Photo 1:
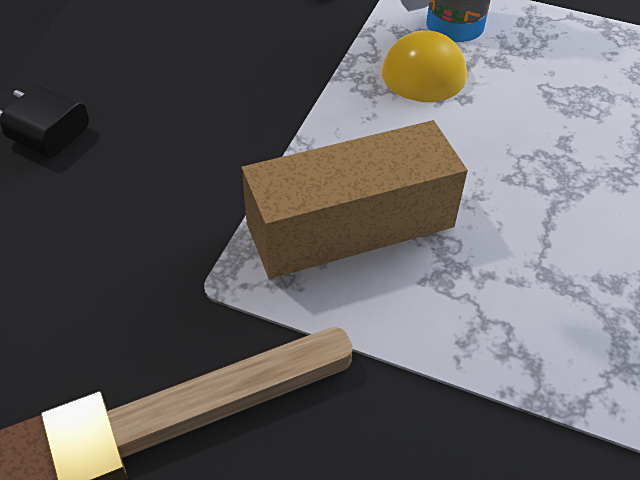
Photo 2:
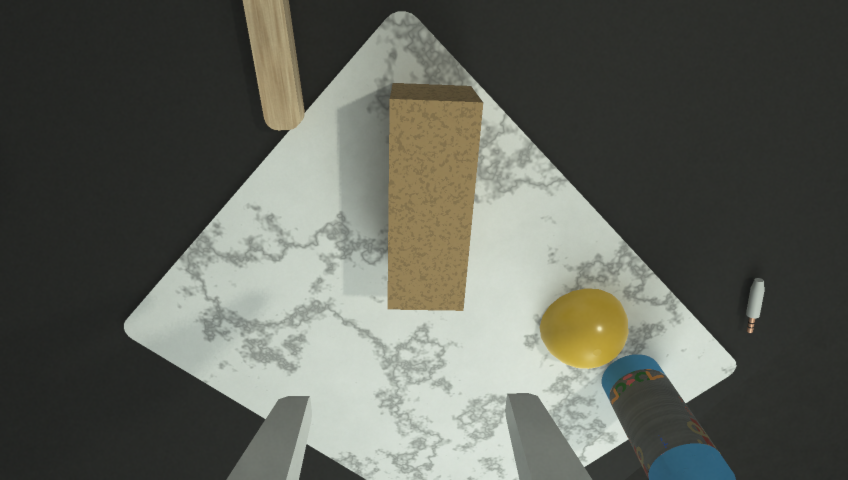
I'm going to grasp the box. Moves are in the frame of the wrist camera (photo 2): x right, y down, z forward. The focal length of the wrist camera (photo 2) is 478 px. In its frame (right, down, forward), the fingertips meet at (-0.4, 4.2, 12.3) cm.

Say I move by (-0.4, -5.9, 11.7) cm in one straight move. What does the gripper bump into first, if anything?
The box

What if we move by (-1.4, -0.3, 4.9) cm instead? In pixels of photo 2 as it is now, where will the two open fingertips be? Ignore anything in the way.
(302, 349) and (442, 347)

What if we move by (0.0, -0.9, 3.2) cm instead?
(334, 341) and (489, 340)
